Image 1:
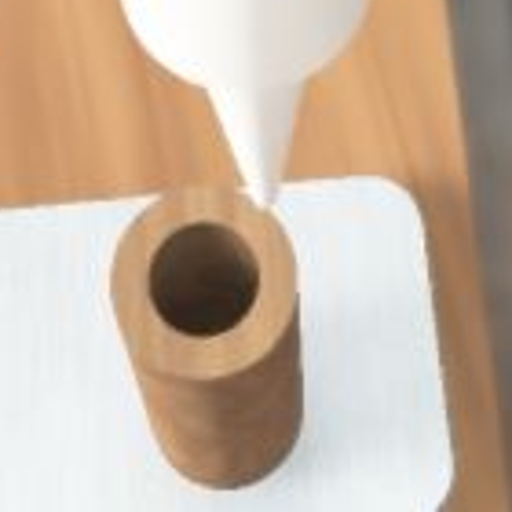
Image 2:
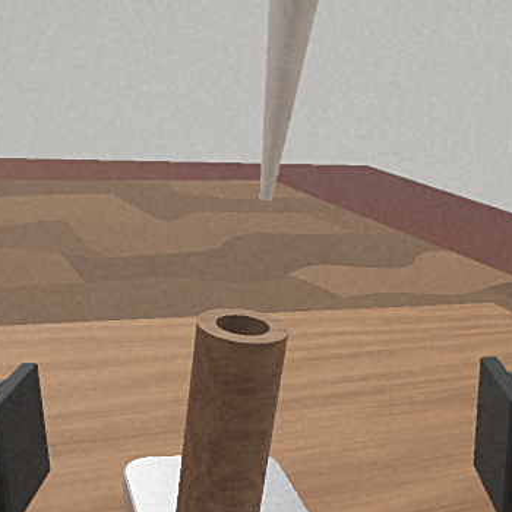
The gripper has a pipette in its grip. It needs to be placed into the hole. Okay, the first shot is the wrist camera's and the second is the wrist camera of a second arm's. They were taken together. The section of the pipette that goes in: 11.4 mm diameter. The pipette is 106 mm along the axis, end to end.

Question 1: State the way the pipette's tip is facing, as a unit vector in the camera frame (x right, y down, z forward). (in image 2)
[-0.14, 0.91, 0.38]
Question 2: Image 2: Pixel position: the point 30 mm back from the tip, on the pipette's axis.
(288, 36)
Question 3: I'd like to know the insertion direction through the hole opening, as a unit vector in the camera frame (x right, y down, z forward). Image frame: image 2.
[-0.14, 0.91, 0.38]
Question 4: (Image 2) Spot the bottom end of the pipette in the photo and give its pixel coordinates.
(265, 199)
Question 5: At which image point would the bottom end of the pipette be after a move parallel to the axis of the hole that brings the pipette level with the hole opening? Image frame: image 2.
(246, 338)
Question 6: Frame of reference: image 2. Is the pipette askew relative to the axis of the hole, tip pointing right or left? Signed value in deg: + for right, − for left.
0
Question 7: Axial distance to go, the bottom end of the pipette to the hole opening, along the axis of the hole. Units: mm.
29.4 mm
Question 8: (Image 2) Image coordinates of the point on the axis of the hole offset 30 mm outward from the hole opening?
(261, 188)
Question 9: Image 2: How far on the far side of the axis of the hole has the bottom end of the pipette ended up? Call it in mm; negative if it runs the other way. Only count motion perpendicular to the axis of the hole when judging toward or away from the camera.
-7.4
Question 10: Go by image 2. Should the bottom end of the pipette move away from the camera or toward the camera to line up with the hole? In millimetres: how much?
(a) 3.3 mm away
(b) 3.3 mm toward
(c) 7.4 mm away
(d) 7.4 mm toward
c
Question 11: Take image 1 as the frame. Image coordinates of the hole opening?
(203, 278)
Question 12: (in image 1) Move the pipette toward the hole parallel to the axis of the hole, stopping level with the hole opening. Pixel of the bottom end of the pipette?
(273, 286)
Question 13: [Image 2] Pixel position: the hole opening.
(243, 325)
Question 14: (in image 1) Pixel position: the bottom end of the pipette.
(266, 196)
